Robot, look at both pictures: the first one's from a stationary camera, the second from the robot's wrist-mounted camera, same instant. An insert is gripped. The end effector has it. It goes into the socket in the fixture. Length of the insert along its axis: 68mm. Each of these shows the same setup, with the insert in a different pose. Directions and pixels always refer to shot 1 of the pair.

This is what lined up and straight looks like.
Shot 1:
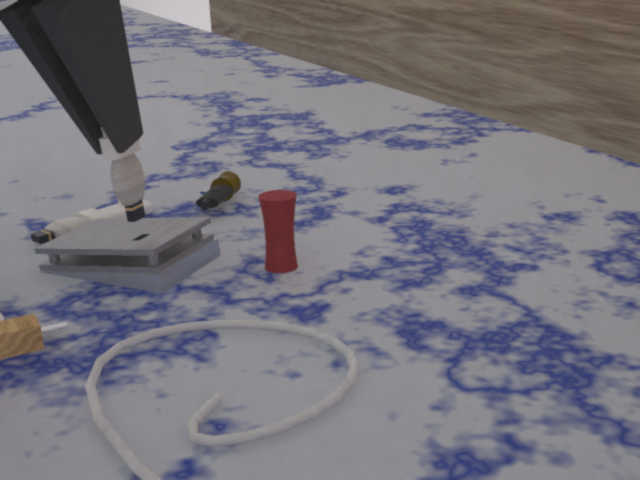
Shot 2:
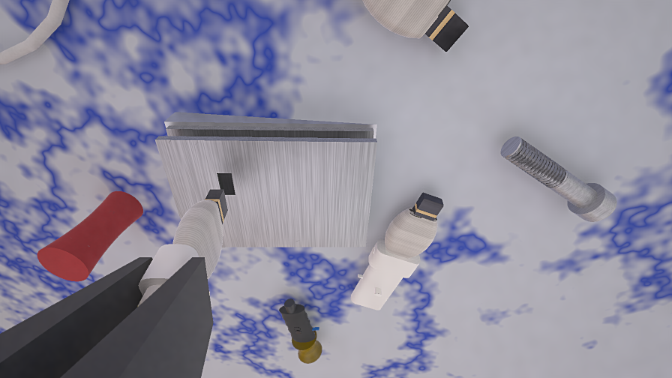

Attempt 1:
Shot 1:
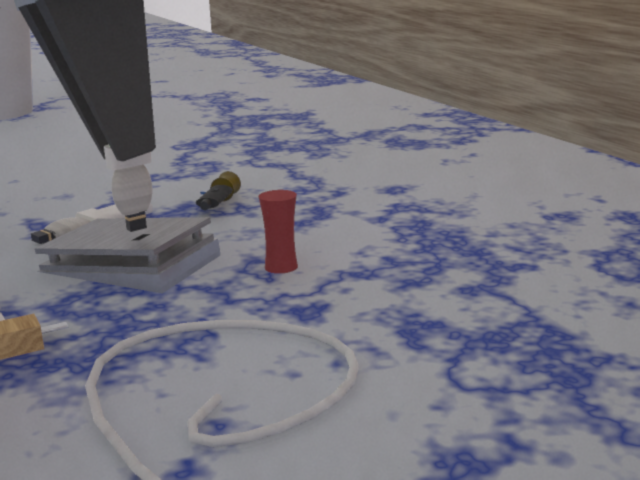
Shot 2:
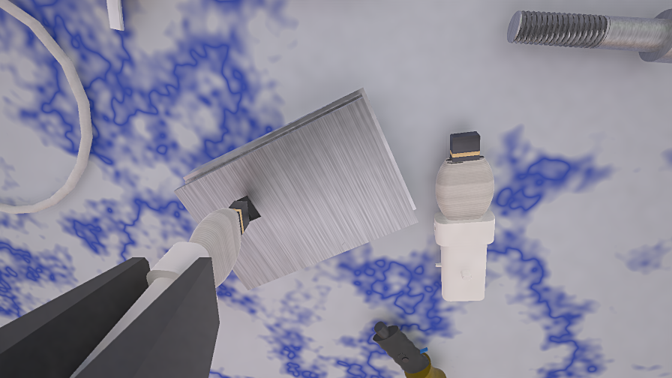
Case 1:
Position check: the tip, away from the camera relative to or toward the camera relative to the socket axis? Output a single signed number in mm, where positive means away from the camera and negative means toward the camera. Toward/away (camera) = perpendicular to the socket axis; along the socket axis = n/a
-1.1

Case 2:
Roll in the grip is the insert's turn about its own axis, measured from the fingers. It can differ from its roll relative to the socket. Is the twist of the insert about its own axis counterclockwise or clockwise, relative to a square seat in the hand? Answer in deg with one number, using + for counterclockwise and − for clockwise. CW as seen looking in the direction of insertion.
0

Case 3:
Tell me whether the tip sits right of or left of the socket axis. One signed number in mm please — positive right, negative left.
-1.0

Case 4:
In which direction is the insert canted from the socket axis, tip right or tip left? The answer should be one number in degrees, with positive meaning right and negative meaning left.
-5

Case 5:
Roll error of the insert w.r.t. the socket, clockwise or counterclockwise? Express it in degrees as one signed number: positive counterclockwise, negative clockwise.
-28

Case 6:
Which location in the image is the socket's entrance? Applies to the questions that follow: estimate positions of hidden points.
[140, 237]

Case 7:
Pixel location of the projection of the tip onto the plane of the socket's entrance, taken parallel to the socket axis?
[138, 238]

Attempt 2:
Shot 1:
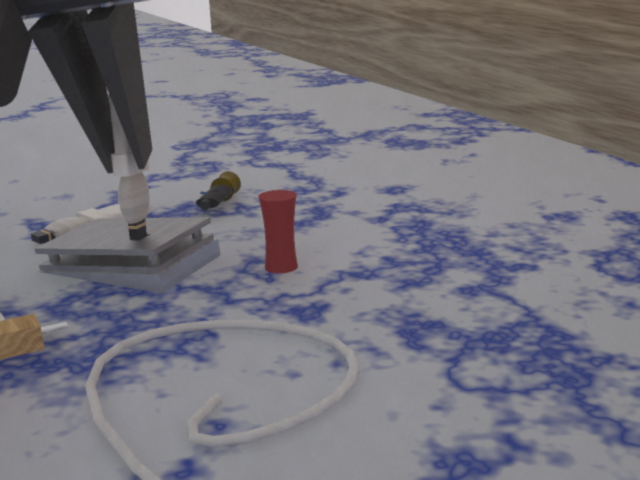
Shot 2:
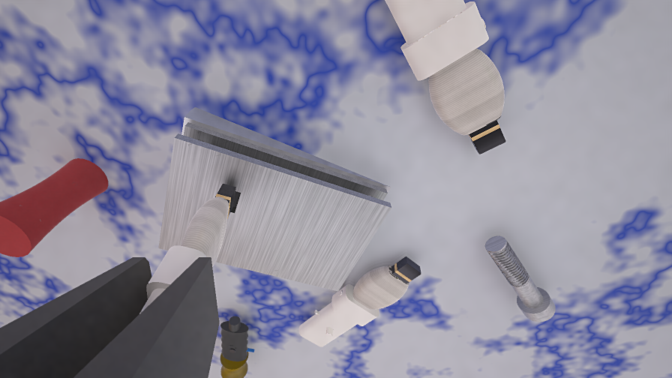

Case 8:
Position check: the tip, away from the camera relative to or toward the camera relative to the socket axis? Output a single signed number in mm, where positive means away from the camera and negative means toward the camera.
-2.9

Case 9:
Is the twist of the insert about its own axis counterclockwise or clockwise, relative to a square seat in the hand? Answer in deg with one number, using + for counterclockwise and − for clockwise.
-16

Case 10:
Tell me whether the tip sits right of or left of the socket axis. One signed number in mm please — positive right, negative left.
-1.1

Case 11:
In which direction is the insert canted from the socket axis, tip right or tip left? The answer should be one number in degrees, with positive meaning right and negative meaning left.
-6

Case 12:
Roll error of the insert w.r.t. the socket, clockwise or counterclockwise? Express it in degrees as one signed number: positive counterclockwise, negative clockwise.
5

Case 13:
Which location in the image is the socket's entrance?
[140, 237]

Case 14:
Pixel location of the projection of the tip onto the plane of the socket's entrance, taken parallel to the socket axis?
[138, 239]
